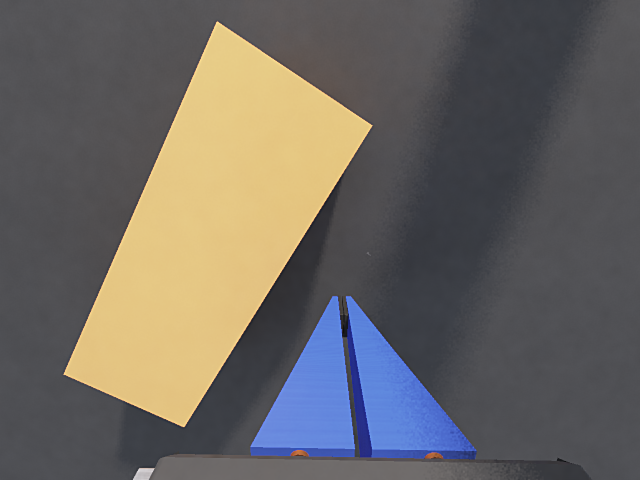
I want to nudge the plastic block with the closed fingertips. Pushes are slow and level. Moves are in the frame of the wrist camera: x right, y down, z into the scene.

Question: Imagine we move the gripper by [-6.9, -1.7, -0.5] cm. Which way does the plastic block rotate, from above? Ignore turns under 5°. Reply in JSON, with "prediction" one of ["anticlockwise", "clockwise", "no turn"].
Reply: {"prediction": "clockwise"}

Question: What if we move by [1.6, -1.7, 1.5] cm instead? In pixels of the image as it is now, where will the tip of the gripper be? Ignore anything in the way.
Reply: [364, 274]

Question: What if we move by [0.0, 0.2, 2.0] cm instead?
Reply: [339, 302]

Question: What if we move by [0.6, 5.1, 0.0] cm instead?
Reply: [351, 392]

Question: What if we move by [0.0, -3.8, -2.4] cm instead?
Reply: [344, 241]

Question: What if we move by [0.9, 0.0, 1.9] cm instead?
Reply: [353, 300]

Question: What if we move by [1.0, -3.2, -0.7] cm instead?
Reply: [359, 252]
